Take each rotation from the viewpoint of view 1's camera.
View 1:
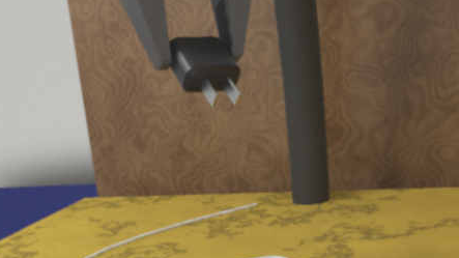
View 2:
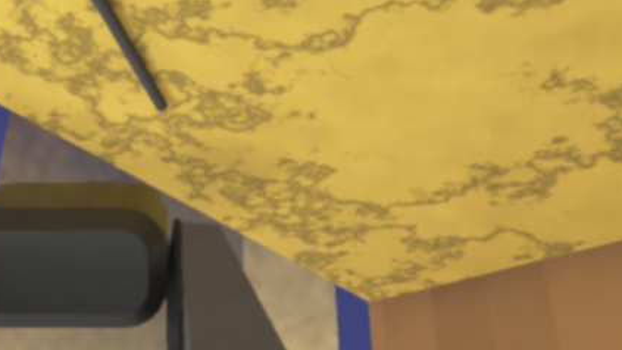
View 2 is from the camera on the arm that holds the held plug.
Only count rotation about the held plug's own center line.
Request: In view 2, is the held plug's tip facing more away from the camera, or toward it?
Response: Away
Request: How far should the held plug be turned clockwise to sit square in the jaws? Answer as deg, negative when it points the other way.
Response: -5.6
